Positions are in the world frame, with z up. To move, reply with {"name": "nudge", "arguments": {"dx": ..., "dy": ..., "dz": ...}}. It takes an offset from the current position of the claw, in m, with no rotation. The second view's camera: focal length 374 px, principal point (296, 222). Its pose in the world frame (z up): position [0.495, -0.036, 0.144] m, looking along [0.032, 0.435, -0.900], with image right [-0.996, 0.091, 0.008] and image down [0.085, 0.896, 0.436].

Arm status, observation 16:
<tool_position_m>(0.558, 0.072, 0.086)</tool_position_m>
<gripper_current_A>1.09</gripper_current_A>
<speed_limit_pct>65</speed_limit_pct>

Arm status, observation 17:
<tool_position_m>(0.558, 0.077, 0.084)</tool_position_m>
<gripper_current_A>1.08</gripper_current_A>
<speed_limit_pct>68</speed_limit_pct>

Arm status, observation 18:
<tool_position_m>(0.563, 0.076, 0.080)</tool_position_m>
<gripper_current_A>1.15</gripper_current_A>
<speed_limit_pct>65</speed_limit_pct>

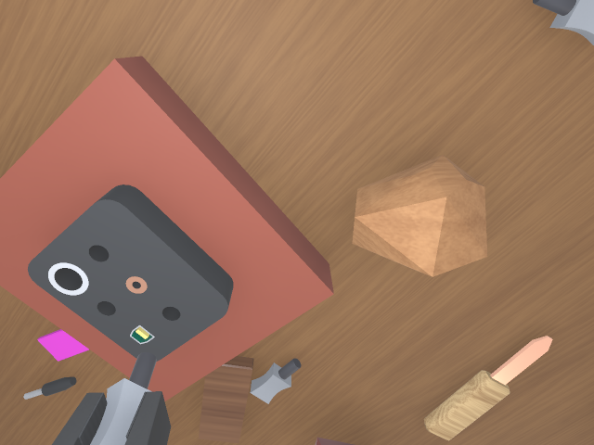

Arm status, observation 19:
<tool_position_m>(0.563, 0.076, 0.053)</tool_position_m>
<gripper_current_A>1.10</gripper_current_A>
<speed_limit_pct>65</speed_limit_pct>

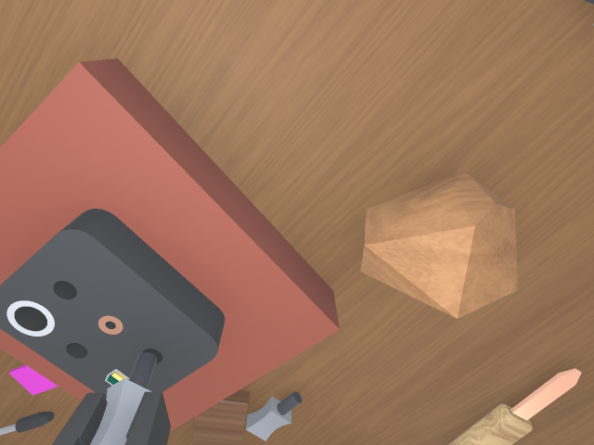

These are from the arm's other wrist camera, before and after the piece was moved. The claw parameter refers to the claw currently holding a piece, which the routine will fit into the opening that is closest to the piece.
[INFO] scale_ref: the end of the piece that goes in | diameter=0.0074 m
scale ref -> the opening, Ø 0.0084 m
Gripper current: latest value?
1.10 A
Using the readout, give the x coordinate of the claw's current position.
0.563 m
